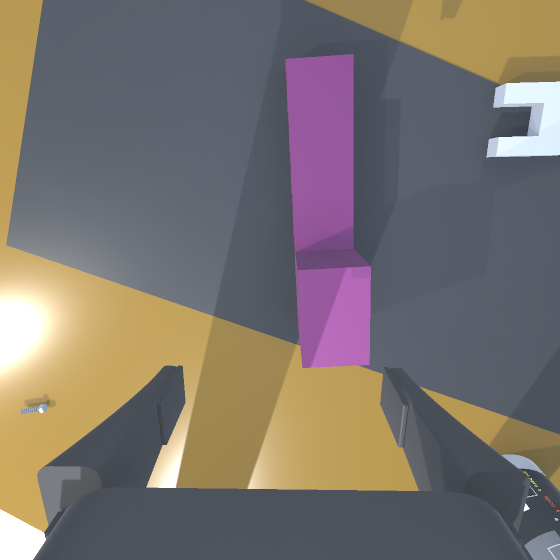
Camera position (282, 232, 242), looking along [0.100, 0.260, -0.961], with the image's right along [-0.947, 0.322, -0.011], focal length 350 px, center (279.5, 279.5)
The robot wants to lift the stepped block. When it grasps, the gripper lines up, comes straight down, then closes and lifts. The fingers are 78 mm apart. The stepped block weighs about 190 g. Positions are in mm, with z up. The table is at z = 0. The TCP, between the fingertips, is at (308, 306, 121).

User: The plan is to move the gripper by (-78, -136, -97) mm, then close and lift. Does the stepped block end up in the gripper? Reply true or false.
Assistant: false
